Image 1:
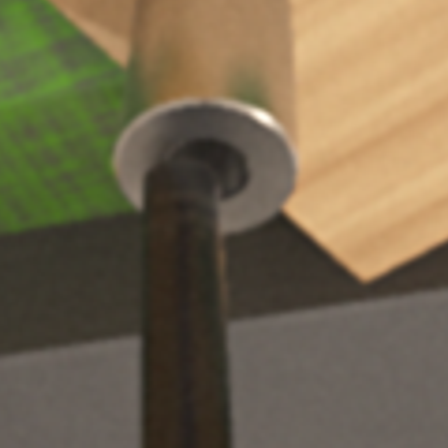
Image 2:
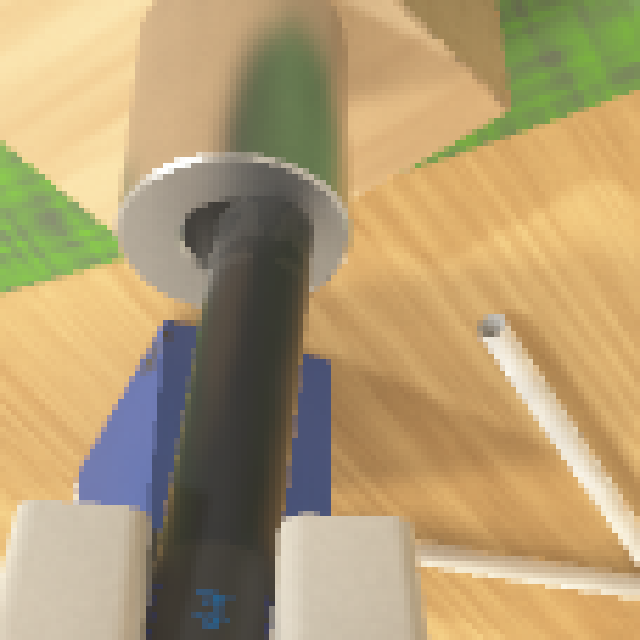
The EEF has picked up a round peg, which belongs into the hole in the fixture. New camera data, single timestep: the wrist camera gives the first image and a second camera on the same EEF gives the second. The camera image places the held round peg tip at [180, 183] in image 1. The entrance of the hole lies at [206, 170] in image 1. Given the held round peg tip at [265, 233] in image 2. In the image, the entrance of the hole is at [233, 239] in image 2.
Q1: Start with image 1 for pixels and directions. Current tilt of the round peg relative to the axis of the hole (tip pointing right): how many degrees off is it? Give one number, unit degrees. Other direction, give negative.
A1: -4

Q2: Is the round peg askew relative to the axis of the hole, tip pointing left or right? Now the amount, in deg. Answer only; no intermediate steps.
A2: 4 deg left

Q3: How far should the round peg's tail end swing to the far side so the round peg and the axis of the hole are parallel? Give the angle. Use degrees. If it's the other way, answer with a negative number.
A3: -4

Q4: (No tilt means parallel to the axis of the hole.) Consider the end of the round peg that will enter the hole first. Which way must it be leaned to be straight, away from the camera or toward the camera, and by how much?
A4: Away from the camera, 4°

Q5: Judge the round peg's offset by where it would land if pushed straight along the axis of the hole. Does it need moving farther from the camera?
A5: No.
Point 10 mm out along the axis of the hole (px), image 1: [203, 243]
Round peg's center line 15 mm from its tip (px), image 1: [183, 304]
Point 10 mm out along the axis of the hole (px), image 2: [228, 322]
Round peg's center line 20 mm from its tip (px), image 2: [242, 398]
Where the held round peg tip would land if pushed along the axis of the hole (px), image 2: [266, 228]
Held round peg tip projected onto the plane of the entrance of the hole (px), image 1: [181, 179]
